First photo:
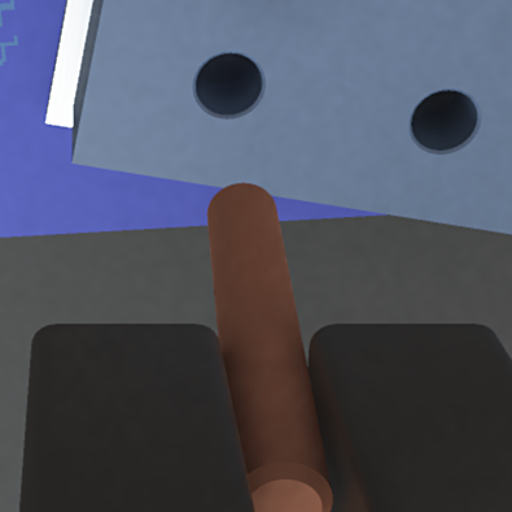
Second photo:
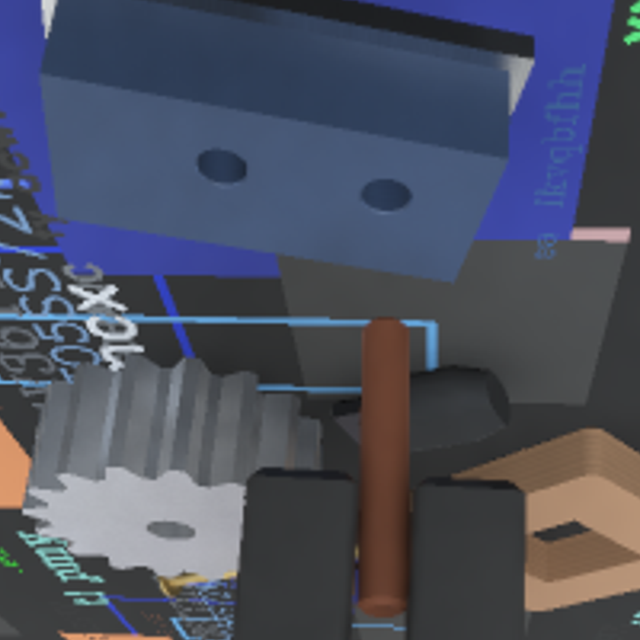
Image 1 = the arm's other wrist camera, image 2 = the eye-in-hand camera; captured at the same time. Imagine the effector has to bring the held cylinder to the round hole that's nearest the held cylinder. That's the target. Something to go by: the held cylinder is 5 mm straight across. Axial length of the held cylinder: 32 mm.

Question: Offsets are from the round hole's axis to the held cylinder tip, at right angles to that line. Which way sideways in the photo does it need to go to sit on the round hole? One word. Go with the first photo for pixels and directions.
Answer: right
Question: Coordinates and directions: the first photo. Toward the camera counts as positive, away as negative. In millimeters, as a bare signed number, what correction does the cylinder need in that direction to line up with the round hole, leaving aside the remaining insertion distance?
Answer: 2
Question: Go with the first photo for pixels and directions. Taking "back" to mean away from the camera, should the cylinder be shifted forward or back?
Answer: forward
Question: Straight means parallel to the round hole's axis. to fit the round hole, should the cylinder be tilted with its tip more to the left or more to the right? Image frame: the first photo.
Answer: left
